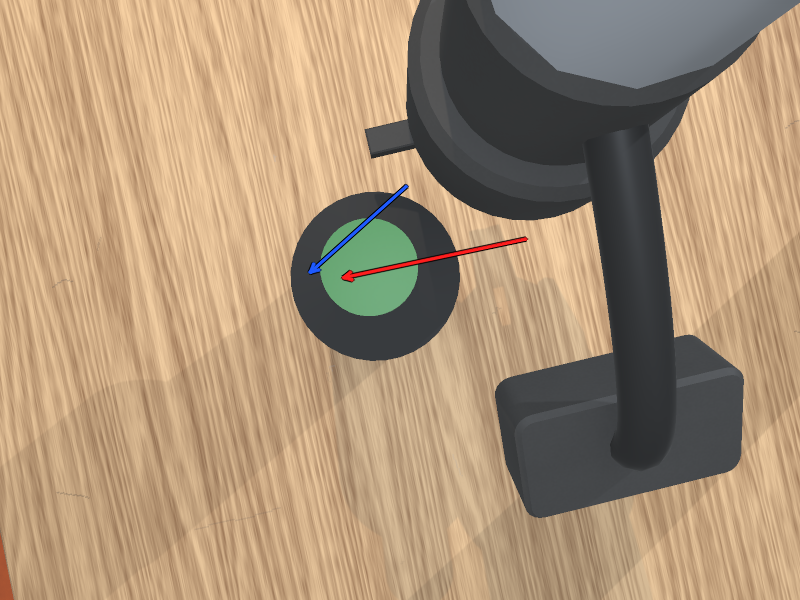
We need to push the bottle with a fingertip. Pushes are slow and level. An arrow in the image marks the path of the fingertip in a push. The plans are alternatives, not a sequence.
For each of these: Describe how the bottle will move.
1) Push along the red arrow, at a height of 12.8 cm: It starts to tip over.
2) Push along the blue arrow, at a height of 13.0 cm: It starts to tip over.
